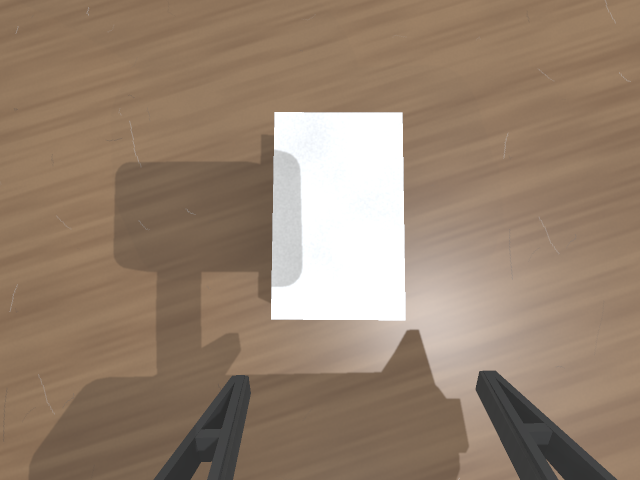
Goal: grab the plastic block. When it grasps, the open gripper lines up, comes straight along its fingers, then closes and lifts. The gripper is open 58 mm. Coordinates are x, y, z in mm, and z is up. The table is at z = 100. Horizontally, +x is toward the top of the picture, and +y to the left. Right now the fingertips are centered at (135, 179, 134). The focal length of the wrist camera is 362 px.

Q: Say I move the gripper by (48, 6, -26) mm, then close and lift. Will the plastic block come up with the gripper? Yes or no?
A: Yes
